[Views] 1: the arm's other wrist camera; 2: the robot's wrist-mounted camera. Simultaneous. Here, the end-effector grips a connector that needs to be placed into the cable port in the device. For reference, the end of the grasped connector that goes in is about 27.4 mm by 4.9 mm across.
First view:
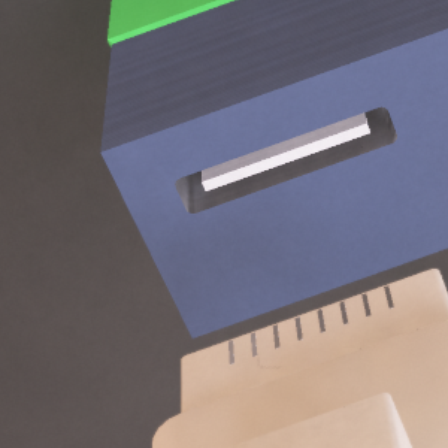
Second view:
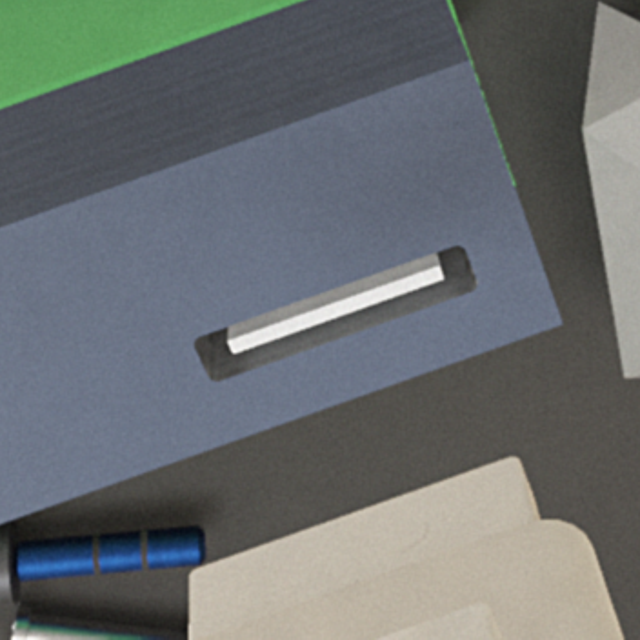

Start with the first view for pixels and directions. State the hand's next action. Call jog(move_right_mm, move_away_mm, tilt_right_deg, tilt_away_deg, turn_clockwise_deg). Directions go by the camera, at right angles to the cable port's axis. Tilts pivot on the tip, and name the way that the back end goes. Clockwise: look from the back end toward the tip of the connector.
jog(-0.3, 0.1, 0, 0, 0)
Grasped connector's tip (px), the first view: (315, 328)
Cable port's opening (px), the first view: (286, 160)
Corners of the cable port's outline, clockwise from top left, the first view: (172, 180), (386, 104), (399, 141), (188, 215)
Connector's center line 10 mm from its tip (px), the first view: (326, 396)
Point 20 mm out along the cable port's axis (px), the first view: (301, 253)
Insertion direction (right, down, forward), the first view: [-0.13, -0.41, 0.90]
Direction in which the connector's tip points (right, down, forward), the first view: [-0.13, -0.41, 0.90]
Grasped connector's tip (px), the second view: (362, 534)
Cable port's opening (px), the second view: (336, 314)
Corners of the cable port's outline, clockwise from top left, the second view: (190, 339), (463, 242), (480, 288), (211, 384)
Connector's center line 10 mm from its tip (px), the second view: (374, 620)
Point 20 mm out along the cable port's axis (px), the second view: (352, 433)
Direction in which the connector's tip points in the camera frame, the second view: [-0.14, -0.40, 0.90]
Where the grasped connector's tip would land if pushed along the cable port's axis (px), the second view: (333, 315)
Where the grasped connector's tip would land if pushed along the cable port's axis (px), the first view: (288, 159)
